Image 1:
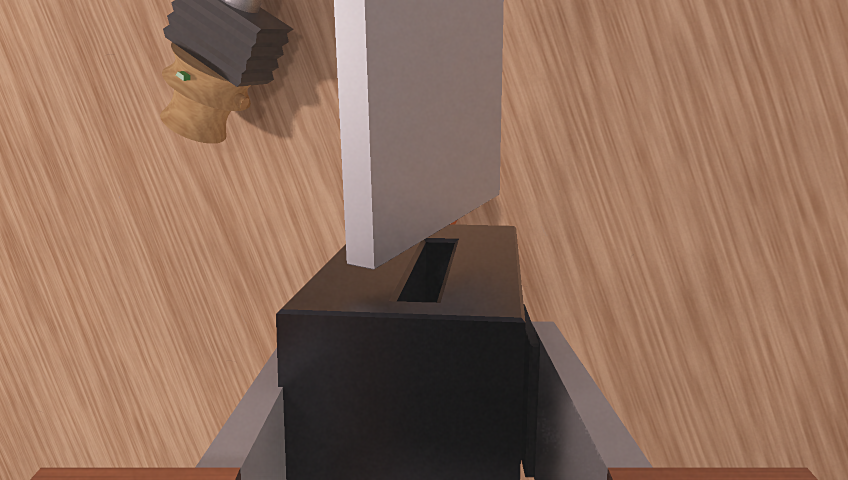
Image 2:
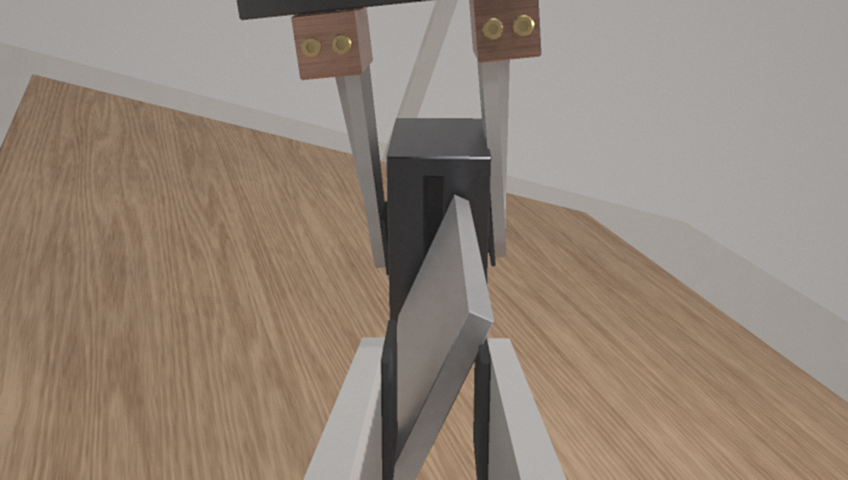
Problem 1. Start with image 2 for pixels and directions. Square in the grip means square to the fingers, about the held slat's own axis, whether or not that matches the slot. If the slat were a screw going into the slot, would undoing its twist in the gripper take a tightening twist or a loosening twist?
It would take a loosening twist of 24 degrees.

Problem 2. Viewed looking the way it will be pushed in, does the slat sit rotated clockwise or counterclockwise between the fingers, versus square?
clockwise

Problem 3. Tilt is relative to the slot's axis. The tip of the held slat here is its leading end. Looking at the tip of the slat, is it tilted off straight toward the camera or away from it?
Away

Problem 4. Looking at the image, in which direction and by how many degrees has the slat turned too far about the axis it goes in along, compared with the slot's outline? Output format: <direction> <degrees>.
clockwise 24

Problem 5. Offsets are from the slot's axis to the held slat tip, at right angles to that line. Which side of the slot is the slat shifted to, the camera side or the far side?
The far side, 2.6 mm.

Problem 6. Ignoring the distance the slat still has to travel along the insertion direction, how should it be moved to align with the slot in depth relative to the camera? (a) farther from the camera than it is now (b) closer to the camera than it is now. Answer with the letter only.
b

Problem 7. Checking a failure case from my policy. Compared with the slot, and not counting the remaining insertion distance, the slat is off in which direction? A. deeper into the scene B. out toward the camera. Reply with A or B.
A
